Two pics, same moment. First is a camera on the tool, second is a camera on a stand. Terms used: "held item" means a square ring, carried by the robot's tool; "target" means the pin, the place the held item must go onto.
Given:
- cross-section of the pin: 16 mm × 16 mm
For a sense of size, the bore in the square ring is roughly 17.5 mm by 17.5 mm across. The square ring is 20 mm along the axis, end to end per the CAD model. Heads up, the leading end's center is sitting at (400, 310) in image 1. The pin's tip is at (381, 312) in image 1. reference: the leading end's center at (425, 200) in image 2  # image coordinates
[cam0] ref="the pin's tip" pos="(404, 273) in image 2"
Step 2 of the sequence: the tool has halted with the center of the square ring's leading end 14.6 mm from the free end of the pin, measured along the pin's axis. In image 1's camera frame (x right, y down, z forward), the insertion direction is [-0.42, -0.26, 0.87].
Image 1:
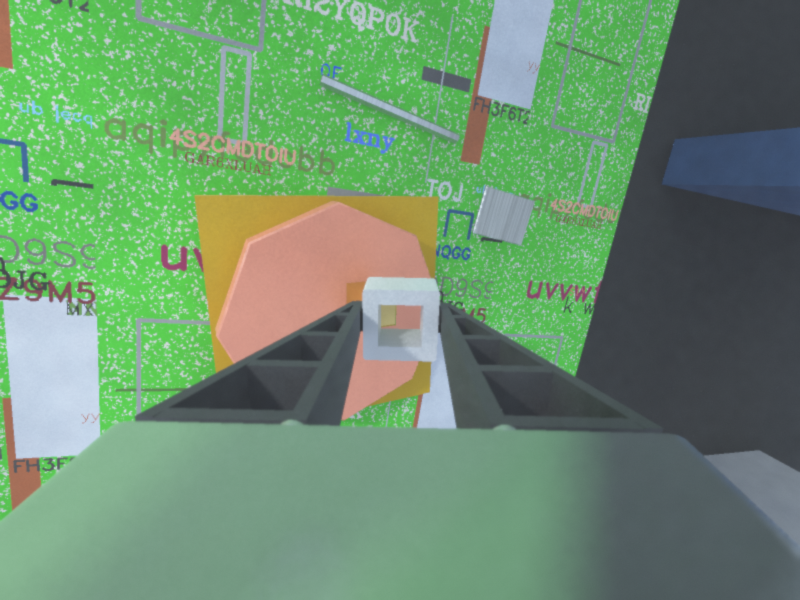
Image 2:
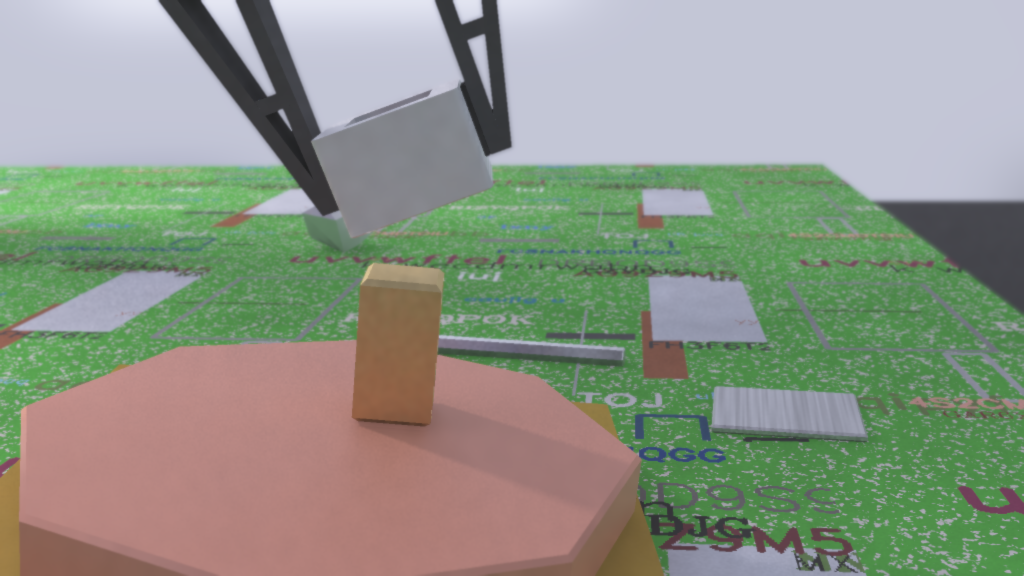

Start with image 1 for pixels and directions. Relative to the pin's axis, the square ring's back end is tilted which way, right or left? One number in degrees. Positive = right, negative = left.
-25
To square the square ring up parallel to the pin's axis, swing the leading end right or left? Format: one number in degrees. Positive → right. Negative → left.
-25
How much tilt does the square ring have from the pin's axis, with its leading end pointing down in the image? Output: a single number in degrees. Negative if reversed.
0
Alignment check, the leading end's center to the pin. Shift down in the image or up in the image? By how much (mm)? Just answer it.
Down, 5.0 mm
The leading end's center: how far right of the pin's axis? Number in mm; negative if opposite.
3.0
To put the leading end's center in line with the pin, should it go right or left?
Left
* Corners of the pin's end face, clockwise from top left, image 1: (368, 299), (395, 296), (394, 324), (368, 327)
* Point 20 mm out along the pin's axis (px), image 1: (399, 325)
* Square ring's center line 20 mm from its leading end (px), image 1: (400, 326)
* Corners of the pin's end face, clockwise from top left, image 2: (374, 262), (439, 268), (436, 284), (367, 278)
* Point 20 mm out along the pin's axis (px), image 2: (411, 176)
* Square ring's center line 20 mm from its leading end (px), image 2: (389, 107)
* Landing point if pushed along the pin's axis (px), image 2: (420, 269)
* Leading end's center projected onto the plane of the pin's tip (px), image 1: (387, 301)
